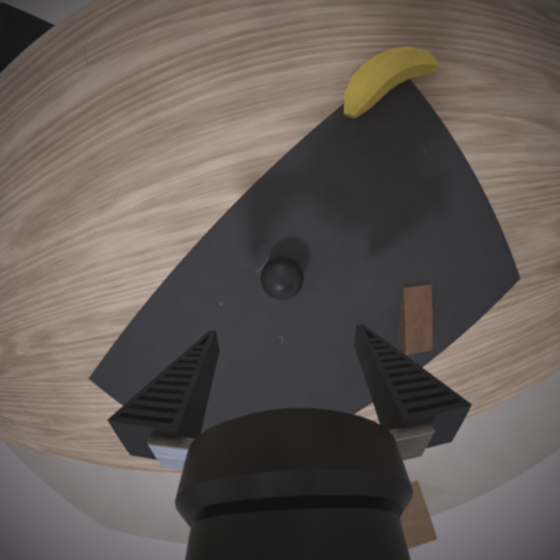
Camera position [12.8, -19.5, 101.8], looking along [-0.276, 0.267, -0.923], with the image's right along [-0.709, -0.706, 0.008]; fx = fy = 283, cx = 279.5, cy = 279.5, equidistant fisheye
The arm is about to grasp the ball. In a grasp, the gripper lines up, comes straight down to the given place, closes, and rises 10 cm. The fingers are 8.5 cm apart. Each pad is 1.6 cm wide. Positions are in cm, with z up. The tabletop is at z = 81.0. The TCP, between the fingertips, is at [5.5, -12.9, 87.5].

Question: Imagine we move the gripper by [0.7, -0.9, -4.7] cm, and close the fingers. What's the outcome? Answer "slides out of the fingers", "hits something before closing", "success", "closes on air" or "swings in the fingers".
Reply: success
